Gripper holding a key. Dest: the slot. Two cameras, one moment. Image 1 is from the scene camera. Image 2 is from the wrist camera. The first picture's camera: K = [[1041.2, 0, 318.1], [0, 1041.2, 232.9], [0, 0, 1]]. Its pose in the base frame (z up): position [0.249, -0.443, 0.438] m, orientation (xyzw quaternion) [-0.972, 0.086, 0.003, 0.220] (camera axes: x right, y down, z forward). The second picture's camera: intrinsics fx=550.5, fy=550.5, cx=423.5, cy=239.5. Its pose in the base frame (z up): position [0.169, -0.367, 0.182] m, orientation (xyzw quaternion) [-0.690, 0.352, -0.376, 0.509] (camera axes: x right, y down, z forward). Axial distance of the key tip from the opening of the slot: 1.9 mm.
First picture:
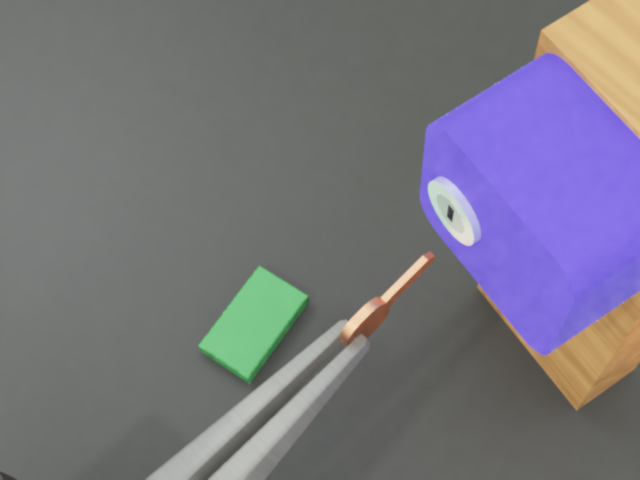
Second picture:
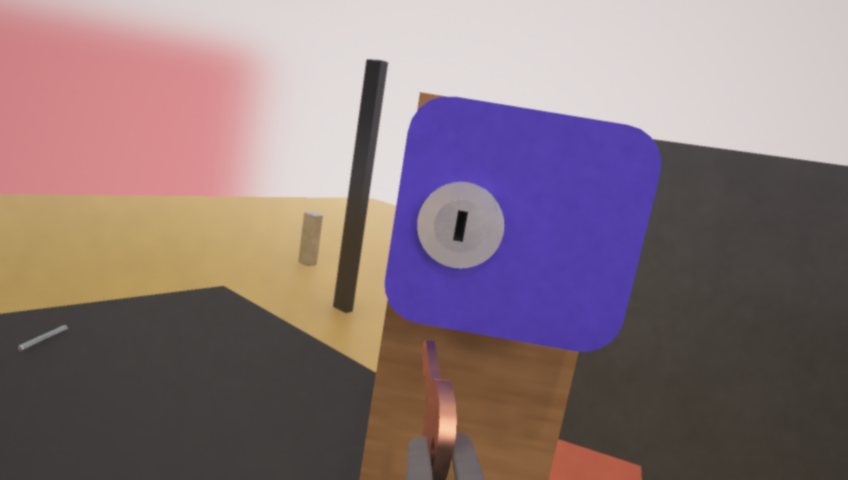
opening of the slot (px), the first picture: (450, 213)
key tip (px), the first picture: (432, 254)
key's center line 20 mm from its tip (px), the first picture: (390, 297)
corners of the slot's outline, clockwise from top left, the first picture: (448, 204), (454, 210), (452, 222), (446, 216)
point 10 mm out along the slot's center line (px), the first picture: (423, 230)
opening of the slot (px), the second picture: (460, 226)
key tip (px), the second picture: (426, 346)
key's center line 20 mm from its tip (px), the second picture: (433, 394)
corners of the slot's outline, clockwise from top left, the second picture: (458, 210), (468, 211), (462, 242), (452, 240)
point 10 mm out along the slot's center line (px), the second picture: (460, 233)
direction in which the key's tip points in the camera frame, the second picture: [-0.07, -0.37, 0.93]
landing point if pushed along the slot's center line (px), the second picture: (427, 344)
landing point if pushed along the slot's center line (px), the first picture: (437, 251)
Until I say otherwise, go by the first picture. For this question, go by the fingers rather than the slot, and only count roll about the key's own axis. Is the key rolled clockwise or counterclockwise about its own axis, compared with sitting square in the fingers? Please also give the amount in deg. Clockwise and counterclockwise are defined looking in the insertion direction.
13 degrees clockwise
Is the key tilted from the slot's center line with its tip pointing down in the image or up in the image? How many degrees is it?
12 degrees up
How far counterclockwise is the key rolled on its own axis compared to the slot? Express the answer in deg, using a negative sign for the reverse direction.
0
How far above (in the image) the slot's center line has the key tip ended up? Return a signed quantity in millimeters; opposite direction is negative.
-7.8
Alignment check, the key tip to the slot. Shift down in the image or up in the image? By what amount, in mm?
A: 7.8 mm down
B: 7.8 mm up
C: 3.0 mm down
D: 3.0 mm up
B
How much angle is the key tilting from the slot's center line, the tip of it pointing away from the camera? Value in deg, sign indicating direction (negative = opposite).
-6
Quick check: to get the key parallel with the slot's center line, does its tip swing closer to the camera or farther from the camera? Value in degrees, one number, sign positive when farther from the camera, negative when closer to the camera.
6
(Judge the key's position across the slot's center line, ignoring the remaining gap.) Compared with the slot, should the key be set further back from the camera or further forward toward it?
Further forward
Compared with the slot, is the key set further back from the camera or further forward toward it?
Further back
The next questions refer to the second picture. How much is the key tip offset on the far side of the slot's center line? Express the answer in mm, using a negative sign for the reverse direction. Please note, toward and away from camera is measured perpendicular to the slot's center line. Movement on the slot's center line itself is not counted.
33.4
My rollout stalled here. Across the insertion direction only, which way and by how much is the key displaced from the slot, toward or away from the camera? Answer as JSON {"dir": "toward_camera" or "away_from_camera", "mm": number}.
{"dir": "away_from_camera", "mm": 33.4}
